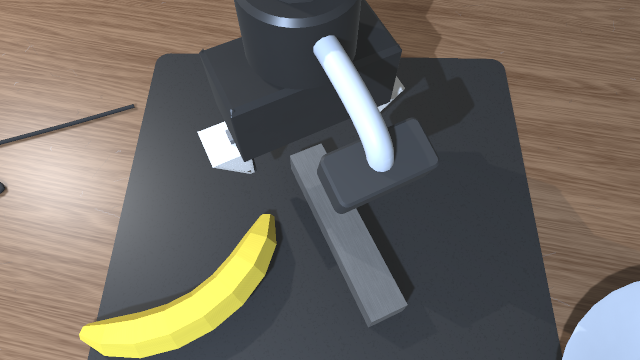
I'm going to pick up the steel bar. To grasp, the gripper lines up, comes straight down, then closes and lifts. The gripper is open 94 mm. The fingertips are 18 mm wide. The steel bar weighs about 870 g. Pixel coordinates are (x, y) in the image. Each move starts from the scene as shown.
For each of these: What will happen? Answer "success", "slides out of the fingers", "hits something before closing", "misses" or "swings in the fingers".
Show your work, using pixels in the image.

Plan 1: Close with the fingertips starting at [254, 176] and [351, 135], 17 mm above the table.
Way in: clear.
The fingers overlap it by 7 mm from their tips.
Width at the pads: 29 mm
Once gripped, the pads press on it head-on.
Weight: about 870 g
Center of mass: [343, 230], 73 mm horizontally from the middle of where it's gripped
That's more twist than the pads can resist.
Answer: swings in the fingers

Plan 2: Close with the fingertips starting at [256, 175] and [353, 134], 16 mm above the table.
Way in: clear.
The fingers overlap it by 8 mm from their tips.
Width at the pads: 29 mm
Once gripped, the pads press on it head-on.
Weight: about 870 g
Center of mass: [343, 230], 73 mm horizontally from the middle of where it's gripped
That's more twist than the pads can resist.
Answer: swings in the fingers

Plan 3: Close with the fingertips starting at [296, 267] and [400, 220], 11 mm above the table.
Way in: clear.
The fingers overlap it by 13 mm from their tips.
Width at the pads: 29 mm
Once gripped, the pads press on it head-on.
Weight: about 870 g
Center of mass: [343, 230], 12 mm horizontally from the middle of where it's gripped
The pads can hold that.
Answer: success

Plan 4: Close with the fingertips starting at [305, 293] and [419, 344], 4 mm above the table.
Way in: clear.
The fingers overlap it by 20 mm from their tips.
They meet a corner or a slope.
That's too steep for friction to hold.
Answer: slides out of the fingers

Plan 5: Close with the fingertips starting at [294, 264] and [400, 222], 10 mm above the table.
Way in: clear.
The fingers overlap it by 15 mm from their tips.
Width at the pads: 30 mm
Once gripped, the pads press on it head-on.
Weight: about 870 g
Center of mass: [343, 230], 11 mm horizontally from the middle of where it's gripped
The pads can hold that.
Answer: success
